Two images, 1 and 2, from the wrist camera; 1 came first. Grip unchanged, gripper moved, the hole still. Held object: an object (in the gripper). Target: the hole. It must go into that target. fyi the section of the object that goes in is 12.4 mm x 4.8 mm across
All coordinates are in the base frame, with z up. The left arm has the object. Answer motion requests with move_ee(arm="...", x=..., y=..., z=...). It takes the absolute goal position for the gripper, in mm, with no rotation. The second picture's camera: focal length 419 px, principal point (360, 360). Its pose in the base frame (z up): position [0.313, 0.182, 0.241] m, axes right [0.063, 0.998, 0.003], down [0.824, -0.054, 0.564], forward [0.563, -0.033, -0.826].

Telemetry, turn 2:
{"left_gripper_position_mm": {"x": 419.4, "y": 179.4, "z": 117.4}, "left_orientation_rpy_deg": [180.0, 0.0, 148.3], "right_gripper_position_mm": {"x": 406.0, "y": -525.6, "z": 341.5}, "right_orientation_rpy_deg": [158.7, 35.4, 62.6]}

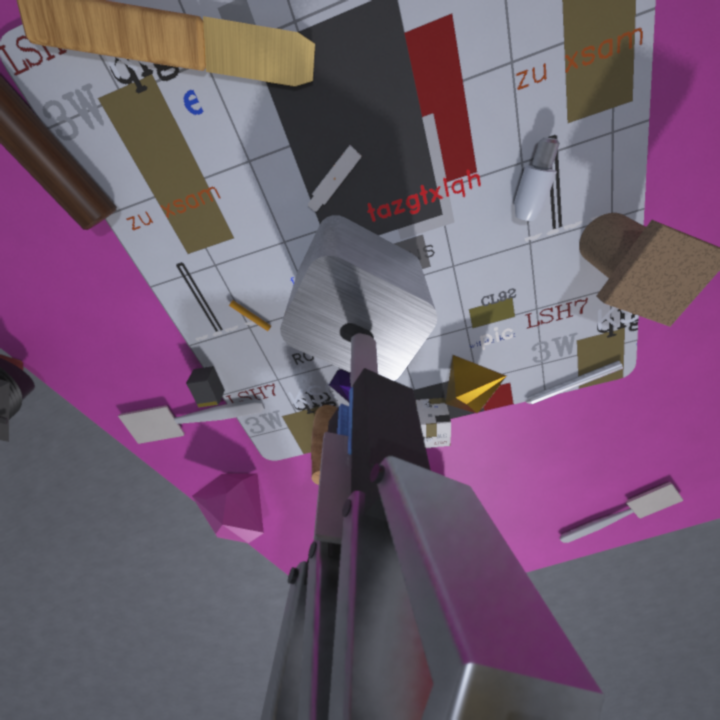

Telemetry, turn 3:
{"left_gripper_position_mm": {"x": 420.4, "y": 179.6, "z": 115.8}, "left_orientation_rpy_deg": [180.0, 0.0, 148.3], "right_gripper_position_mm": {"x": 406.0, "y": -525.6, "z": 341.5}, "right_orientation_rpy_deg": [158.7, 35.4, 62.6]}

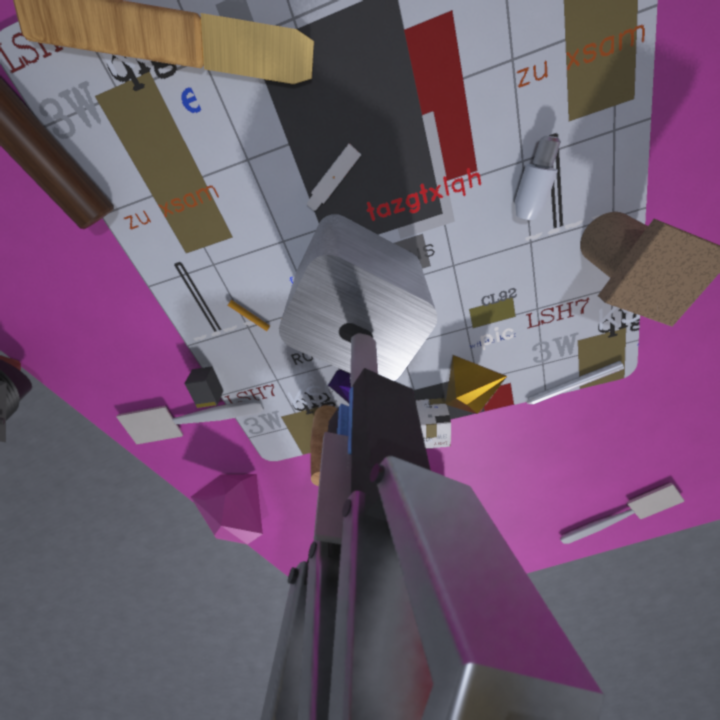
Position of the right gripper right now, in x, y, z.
{"x": 406.0, "y": -525.6, "z": 341.5}
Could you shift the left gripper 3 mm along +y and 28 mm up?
move_ee(arm="left", x=420.4, y=182.6, z=143.8)
